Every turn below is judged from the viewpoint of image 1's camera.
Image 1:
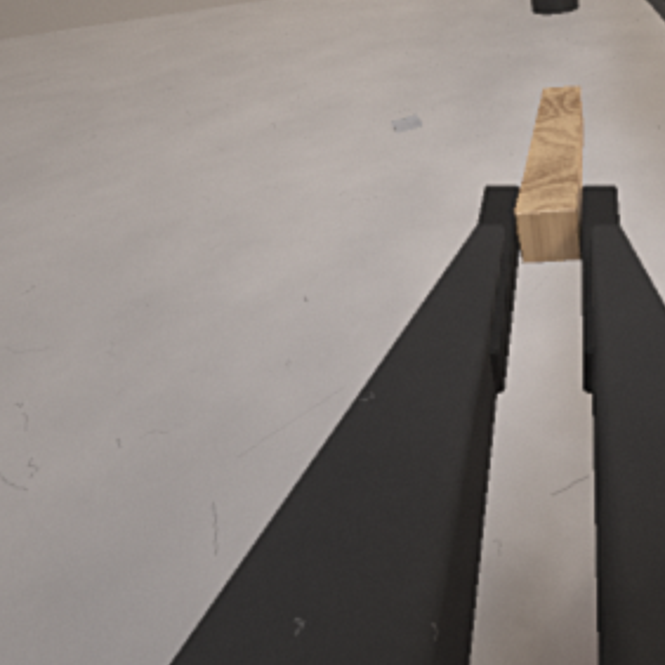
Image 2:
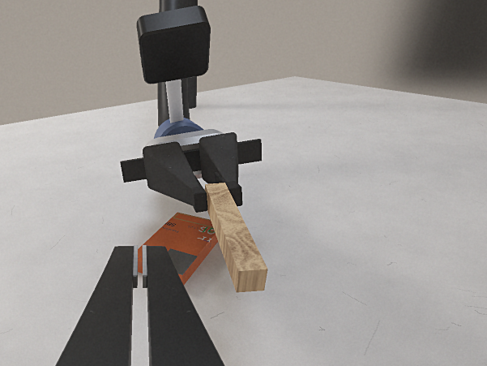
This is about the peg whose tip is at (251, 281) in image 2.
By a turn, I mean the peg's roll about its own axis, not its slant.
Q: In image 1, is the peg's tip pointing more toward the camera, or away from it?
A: away
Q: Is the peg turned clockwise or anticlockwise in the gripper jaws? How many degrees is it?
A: anticlockwise, 5°
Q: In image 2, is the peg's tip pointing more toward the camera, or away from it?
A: toward
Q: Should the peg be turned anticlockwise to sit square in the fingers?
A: no
